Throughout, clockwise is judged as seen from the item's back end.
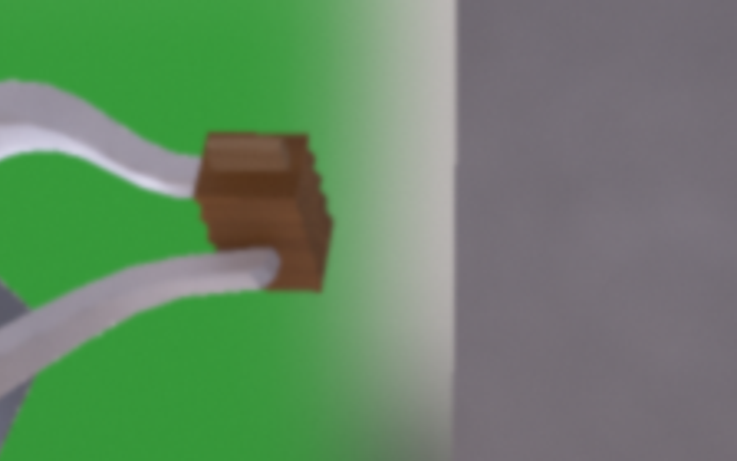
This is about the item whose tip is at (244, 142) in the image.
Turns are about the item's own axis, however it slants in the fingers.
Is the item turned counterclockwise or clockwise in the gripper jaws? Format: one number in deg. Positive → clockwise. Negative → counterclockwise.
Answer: +7
